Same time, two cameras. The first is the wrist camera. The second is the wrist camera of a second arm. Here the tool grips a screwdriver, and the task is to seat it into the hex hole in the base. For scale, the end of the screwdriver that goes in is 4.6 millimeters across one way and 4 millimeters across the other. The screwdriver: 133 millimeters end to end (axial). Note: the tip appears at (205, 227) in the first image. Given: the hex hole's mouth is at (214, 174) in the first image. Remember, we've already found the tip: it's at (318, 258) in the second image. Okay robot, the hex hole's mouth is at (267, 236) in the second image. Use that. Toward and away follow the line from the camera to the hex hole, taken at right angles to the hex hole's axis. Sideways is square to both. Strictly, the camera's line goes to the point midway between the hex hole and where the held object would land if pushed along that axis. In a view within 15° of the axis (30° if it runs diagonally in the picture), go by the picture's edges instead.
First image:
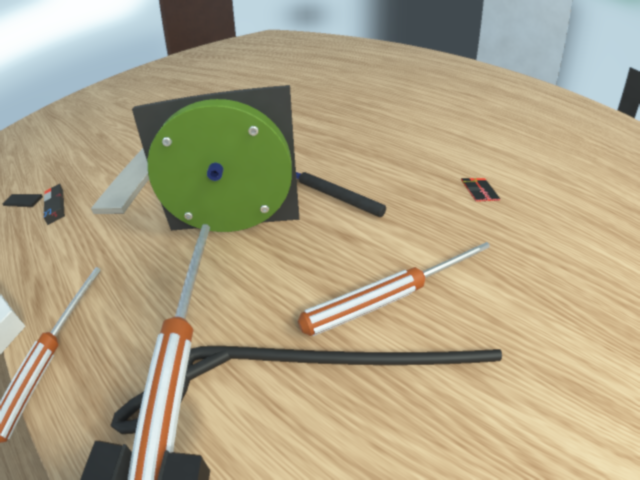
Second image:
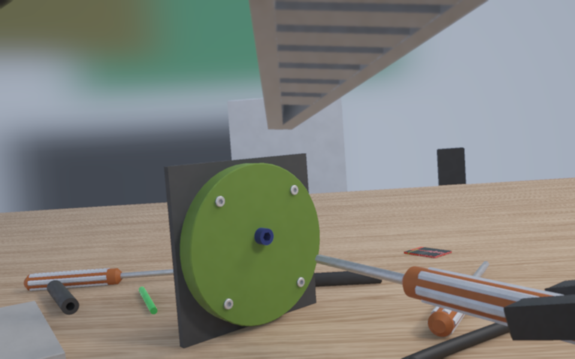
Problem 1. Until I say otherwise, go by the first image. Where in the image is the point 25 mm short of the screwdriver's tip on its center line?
(195, 263)
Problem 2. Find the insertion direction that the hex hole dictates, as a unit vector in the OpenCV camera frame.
[-0.10, -0.66, 0.74]
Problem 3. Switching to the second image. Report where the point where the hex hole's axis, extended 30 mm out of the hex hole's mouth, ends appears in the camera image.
(303, 242)
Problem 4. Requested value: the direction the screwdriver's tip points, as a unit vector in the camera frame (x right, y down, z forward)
[-0.60, -0.04, 0.80]
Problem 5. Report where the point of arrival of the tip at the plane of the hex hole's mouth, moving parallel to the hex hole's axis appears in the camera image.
(268, 249)
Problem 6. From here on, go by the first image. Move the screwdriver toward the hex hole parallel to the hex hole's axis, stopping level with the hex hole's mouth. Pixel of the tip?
(216, 184)
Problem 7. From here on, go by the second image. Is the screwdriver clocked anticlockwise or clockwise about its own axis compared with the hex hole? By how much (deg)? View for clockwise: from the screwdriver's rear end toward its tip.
Hard to tell from this view: somewhere between 9.0° clockwise and 22.0° anticlockwise. I'd look again from closer, or from another side.
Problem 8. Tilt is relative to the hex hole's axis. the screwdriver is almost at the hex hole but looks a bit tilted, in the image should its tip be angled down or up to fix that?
its tip should be angled down.
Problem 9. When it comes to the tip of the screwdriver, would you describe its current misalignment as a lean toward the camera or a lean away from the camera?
Away
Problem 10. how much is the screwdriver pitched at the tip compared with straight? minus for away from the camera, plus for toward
-3.1°
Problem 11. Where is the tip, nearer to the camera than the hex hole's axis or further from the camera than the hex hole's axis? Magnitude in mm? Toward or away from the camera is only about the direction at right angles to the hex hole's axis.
2.2 mm further
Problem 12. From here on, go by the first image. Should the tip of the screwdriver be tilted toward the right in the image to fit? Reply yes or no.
no
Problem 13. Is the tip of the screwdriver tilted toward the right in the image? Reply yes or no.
yes
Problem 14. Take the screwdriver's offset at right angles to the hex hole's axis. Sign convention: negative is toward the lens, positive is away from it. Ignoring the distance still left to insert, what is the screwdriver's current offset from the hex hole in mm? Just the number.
6.6
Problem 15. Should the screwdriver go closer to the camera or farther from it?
Closer
